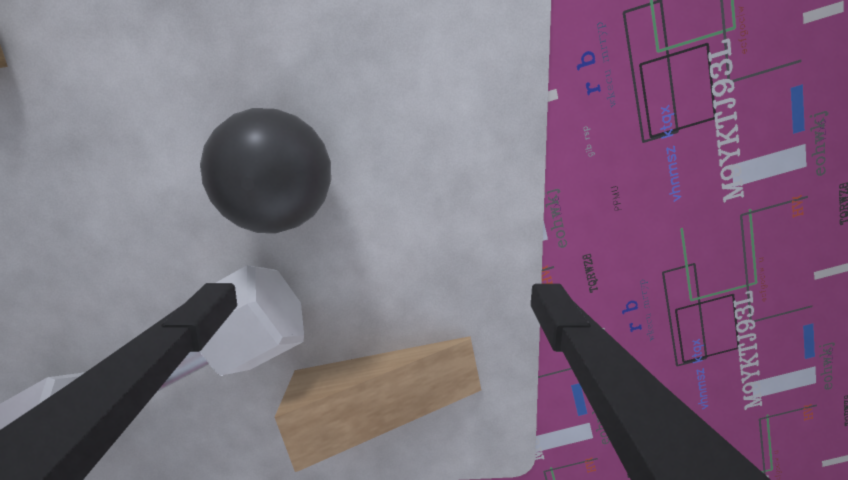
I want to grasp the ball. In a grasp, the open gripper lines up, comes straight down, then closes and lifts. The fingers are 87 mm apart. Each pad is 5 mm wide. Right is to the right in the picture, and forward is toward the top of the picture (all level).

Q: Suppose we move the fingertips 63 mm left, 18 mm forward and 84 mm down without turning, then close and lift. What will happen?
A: It slips out of the fingers as they lift.

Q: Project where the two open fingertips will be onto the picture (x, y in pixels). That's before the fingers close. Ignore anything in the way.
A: [158, 180] and [352, 181]
